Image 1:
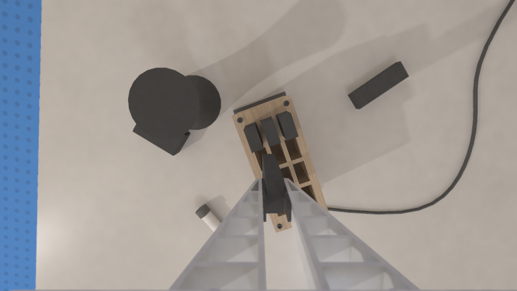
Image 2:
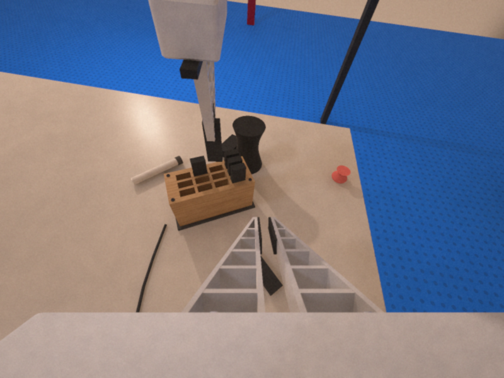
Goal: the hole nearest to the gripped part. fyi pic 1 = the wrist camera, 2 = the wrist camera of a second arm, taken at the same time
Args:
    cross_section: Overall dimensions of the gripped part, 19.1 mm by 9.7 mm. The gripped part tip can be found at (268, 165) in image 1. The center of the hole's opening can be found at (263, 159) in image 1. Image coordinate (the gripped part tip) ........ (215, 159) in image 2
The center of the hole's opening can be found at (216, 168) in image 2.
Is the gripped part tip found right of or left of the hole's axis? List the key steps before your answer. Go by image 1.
Tip at (268, 165), hole at (263, 159)
Gap along the axis ≈ 23.3 mm
Pushed straight in, it lands at (267, 158)
Its miss has a component of 4.1 px right
Scale that way ≈ 1.12 px/mm
Offset = 4.1 / 1.12 = 3.7 mm
Answer: Right
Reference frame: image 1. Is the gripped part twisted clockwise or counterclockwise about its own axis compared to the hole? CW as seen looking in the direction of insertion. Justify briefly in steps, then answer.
Across its tip, its midline runs from (262, 165) to (274, 165)
Matched to the hole, that would run from (262, 167) to (274, 163)
So it's rolled about 20° clockwise
Answer: Clockwise
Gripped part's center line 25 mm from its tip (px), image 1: (270, 175)
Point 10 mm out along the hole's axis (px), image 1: (263, 162)
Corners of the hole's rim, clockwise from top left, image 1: (253, 150), (264, 147), (272, 167), (261, 171)
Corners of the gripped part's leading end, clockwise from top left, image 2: (208, 156), (222, 156), (222, 161), (207, 161)
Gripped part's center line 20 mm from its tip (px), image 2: (214, 148)
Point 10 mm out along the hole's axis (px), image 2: (215, 163)
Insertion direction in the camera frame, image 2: [-0.07, 0.59, 0.81]
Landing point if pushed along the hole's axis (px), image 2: (216, 170)
